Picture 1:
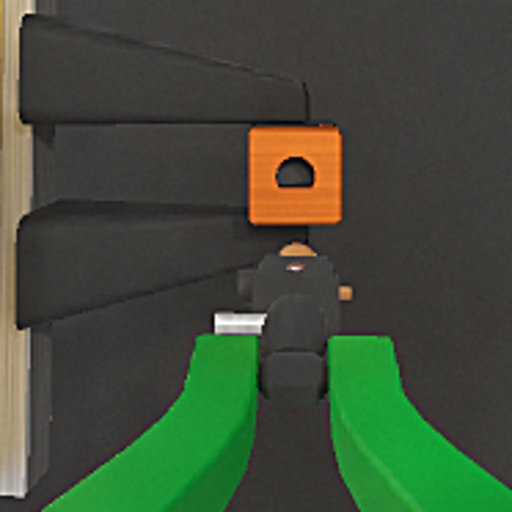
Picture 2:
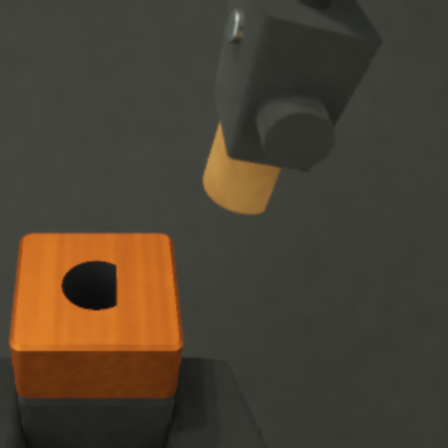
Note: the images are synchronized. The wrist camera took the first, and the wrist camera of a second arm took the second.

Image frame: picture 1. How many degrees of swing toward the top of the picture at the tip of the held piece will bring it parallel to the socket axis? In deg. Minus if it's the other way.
-7
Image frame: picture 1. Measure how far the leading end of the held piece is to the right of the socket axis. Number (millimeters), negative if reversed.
0.0
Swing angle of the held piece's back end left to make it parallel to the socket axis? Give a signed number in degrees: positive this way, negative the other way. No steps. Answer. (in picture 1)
-1
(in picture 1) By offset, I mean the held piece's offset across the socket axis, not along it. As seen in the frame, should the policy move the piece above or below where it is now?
Above
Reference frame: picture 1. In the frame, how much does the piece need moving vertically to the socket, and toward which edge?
11.8 mm, toward the top edge
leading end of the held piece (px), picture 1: [296, 263]
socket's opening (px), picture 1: [295, 176]
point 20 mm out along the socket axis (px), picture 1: [297, 192]
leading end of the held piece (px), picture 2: [238, 190]
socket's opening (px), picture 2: [96, 284]
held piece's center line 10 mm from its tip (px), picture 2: [272, 90]
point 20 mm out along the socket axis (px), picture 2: [96, 98]
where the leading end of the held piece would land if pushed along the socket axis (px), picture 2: [220, 285]
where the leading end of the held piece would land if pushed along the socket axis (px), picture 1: [295, 249]
